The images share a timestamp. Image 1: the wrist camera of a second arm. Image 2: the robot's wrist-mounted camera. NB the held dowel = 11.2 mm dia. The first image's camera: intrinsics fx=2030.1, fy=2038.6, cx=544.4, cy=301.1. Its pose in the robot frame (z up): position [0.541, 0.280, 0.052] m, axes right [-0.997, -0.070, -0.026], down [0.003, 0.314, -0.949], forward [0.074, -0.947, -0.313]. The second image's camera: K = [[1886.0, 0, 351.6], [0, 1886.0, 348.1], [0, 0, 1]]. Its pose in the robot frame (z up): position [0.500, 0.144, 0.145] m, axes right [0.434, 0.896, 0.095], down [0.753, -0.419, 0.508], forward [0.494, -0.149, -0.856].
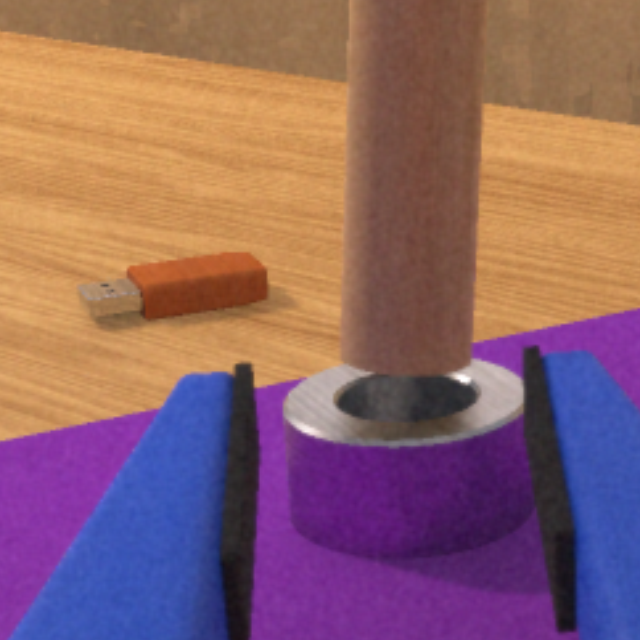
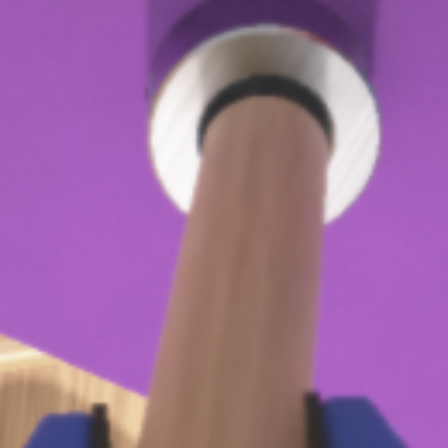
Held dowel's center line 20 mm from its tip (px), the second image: (251, 256)
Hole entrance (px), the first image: (407, 394)
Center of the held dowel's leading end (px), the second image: (265, 155)
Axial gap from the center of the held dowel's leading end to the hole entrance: 3.2 mm
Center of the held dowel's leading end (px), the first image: (405, 358)
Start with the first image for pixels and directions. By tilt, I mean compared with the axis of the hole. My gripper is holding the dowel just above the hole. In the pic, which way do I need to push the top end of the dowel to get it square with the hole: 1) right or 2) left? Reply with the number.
2
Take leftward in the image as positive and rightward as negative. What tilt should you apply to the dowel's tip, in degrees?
-5°
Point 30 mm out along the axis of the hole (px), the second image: (288, 302)
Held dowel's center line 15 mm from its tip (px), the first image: (412, 182)
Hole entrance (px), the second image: (266, 139)
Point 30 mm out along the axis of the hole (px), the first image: (389, 44)
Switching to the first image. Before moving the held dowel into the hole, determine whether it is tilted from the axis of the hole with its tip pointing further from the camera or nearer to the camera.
Nearer
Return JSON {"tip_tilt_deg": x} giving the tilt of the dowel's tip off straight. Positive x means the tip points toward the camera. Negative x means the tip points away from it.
{"tip_tilt_deg": 4}
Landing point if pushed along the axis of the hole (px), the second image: (263, 140)
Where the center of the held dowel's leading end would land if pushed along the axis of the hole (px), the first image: (407, 393)
